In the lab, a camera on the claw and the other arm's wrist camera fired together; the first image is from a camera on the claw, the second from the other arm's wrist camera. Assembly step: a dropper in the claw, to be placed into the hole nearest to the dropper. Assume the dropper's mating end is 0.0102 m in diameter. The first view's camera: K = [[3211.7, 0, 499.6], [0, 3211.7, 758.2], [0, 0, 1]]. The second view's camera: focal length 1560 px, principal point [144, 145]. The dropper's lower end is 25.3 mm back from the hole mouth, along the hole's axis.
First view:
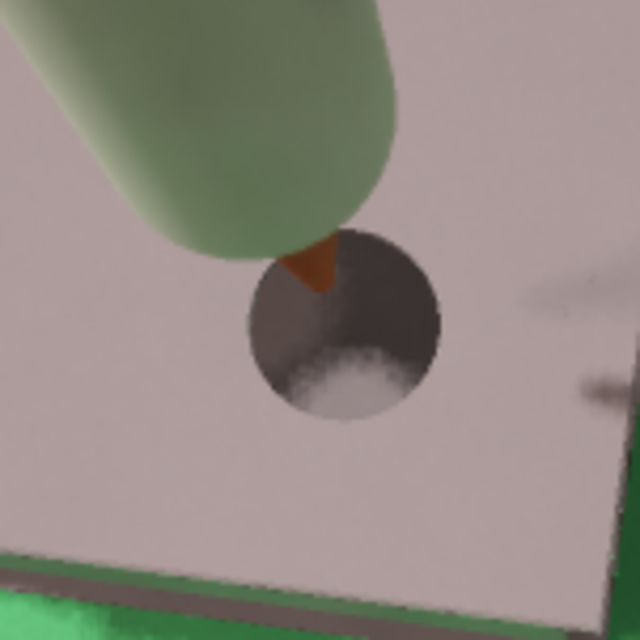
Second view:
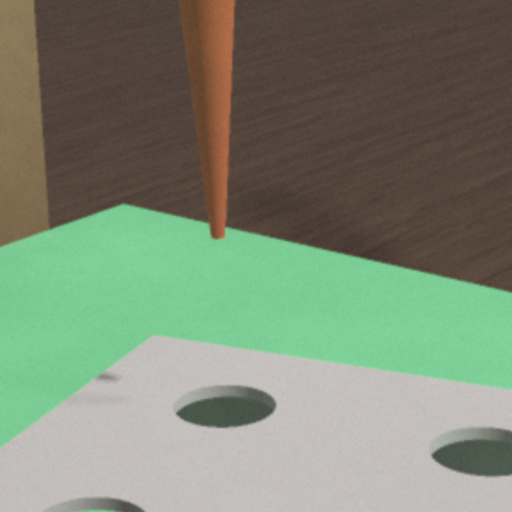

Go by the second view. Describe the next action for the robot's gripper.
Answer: It's lined up and straight, so slide it straight in.
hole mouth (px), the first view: [344, 325]
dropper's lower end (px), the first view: [320, 278]
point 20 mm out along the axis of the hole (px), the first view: [322, 278]
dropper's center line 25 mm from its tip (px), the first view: [288, 205]
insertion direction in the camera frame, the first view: [0.03, 0.03, 1.00]
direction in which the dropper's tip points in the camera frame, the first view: [0.02, 0.03, 1.00]
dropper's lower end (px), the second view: [217, 237]
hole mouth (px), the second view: [224, 405]
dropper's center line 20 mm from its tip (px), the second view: [211, 99]
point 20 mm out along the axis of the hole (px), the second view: [219, 275]
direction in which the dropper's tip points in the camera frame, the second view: [0.06, 0.97, 0.25]
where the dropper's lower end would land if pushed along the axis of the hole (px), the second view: [224, 402]
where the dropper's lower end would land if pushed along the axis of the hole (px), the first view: [348, 337]
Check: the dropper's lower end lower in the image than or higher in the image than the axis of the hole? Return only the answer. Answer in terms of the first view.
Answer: lower
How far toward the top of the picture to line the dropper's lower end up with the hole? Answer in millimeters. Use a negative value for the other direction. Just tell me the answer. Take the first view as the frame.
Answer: 1.0
